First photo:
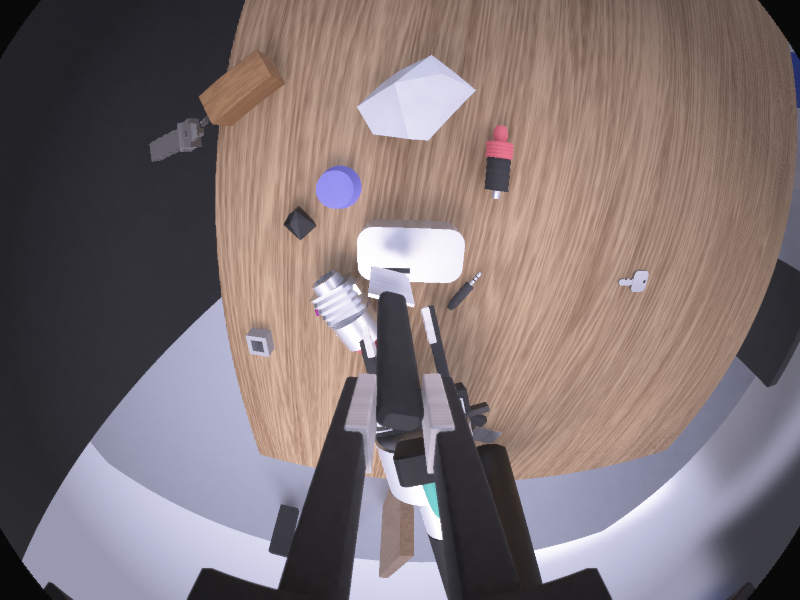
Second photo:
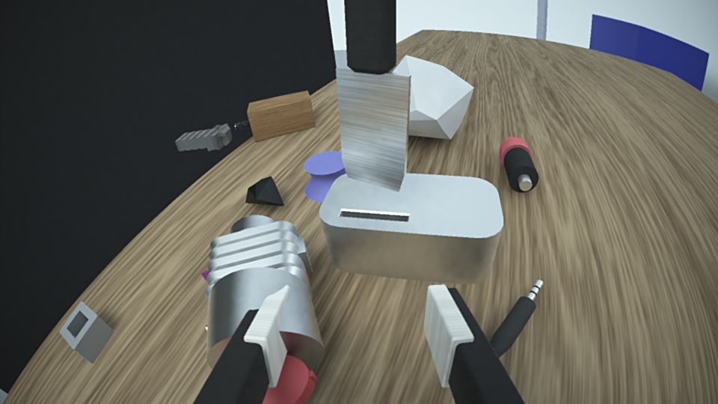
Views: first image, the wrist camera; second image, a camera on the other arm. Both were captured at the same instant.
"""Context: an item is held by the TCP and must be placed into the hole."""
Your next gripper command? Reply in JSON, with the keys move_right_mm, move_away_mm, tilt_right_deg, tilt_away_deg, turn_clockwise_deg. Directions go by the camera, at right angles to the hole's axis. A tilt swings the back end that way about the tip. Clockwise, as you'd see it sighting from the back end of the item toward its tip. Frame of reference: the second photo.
{"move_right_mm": -1.0, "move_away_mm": -4.6, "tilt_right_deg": -4, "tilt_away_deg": 1, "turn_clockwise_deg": -15}

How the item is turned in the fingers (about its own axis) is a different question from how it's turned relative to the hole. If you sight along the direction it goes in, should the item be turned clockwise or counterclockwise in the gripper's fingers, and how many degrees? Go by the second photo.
Counterclockwise, 17 degrees

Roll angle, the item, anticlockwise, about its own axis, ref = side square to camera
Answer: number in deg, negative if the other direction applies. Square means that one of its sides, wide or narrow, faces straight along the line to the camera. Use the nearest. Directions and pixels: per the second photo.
-27
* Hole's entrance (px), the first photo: (390, 270)
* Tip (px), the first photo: (389, 270)
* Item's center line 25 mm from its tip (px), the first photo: (390, 285)
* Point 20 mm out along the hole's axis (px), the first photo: (389, 281)
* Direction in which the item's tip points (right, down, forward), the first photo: [-0.06, -0.44, 0.90]
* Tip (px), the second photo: (373, 184)
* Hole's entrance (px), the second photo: (373, 215)
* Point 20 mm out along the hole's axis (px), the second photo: (369, 172)
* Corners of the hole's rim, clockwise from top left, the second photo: (341, 209), (408, 214), (407, 221), (339, 215)
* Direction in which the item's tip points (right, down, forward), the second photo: [0.03, 0.78, 0.62]
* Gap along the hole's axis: 11.9 mm
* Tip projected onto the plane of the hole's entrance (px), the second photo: (375, 207)
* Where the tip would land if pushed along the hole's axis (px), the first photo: (390, 264)
